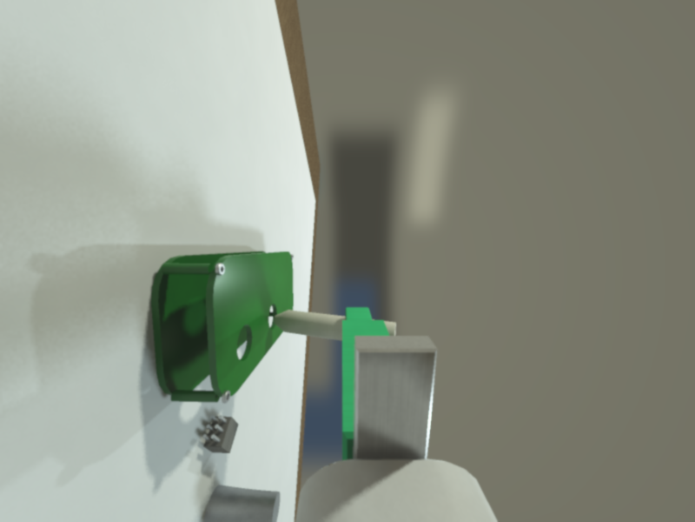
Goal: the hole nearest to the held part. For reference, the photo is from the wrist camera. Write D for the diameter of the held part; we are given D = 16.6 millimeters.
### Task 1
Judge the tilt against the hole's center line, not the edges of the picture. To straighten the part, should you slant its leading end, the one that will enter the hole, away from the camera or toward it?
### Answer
toward
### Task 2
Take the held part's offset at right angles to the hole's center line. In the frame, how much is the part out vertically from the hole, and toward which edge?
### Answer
2 mm, toward the bottom edge
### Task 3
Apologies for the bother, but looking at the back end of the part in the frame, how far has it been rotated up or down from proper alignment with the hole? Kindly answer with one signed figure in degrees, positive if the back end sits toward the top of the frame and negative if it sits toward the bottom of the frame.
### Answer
-6°
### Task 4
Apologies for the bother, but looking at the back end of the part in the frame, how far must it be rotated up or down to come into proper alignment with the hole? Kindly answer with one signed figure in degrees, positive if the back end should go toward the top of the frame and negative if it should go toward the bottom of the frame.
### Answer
+6°
